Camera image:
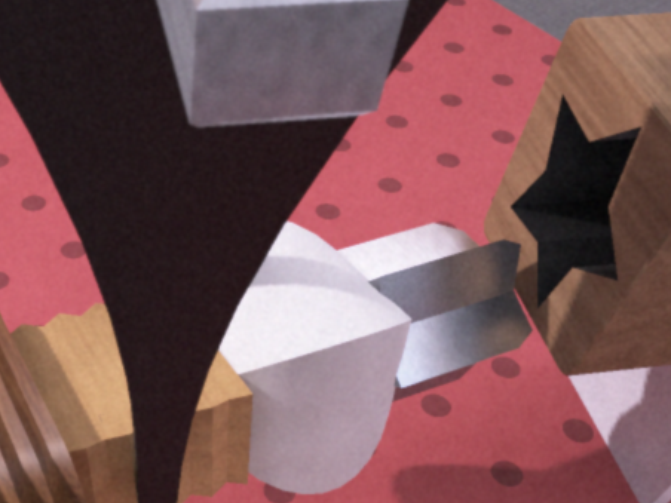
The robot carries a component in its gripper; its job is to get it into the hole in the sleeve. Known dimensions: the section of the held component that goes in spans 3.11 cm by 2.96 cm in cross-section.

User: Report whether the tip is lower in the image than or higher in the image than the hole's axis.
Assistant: lower

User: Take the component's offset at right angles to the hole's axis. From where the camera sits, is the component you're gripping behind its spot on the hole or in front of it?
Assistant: Behind

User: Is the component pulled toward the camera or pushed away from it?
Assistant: pushed

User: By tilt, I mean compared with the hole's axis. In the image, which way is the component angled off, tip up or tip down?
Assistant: Tip up

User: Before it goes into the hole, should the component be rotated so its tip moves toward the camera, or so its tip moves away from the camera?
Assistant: It should be rotated so its tip moves toward the camera.

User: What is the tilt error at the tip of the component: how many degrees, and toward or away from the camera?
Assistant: 11° away from the camera

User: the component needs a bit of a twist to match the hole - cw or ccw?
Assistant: cw

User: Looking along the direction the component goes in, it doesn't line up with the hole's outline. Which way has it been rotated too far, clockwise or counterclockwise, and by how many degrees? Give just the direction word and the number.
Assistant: counterclockwise 9

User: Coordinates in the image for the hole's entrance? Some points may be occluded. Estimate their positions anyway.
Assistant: (569, 206)

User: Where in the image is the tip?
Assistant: (487, 293)

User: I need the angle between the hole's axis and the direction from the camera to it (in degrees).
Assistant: 57 deg

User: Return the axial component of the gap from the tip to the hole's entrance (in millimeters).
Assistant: 5.0 mm

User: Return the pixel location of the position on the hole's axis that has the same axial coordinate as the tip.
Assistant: (541, 209)

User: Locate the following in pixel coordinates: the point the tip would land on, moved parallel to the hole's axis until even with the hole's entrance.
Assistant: (511, 291)
